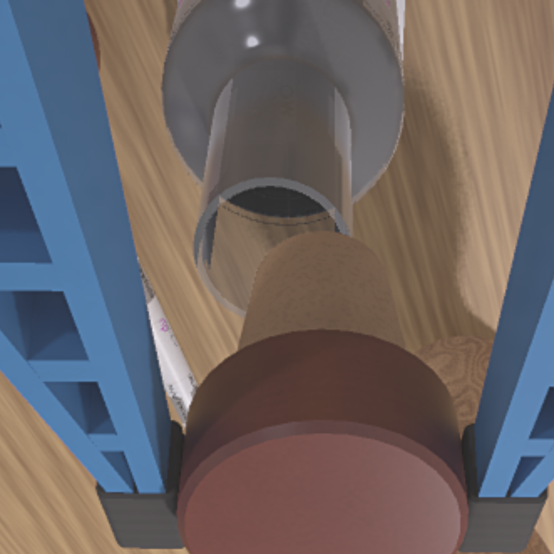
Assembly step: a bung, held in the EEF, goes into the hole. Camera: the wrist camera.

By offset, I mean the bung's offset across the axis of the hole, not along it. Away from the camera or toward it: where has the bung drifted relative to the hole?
Toward it

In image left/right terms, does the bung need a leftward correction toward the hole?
Yes

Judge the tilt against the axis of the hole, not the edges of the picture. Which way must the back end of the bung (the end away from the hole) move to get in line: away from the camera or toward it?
Toward it

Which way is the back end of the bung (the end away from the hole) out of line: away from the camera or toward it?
Away from the camera
